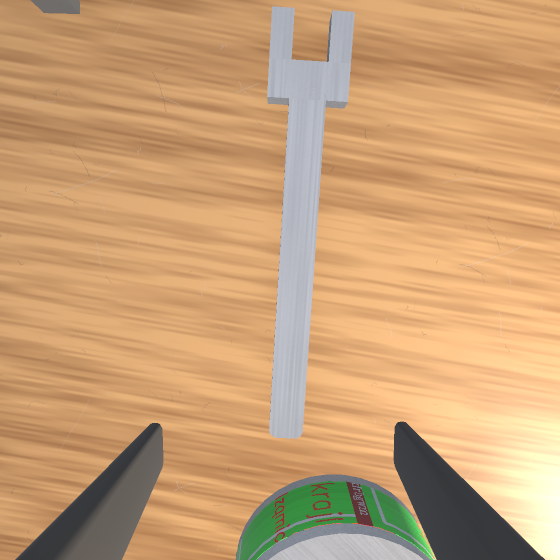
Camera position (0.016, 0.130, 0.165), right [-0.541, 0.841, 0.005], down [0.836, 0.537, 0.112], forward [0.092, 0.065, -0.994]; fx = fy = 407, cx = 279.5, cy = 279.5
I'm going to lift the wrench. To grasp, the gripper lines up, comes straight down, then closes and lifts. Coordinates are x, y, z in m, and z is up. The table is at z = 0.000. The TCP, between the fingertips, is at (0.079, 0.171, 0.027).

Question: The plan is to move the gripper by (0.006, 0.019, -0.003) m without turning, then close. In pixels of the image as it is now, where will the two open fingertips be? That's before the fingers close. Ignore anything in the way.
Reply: (200, 479) and (424, 478)

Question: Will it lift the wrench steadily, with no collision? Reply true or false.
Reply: false
